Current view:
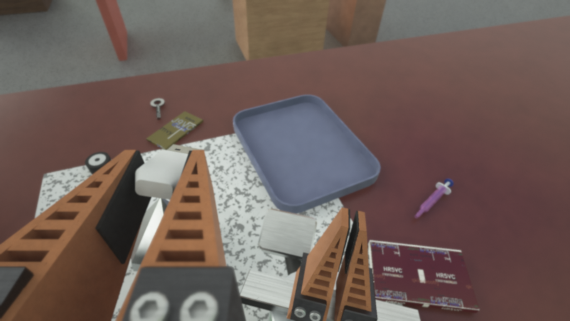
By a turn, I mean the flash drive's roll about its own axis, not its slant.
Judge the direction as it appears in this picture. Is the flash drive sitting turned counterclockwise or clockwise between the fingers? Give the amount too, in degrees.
clockwise, 11.5°

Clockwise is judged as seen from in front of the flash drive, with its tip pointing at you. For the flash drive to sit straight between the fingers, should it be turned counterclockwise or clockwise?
clockwise

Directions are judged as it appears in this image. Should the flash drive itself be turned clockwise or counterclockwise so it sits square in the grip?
counterclockwise
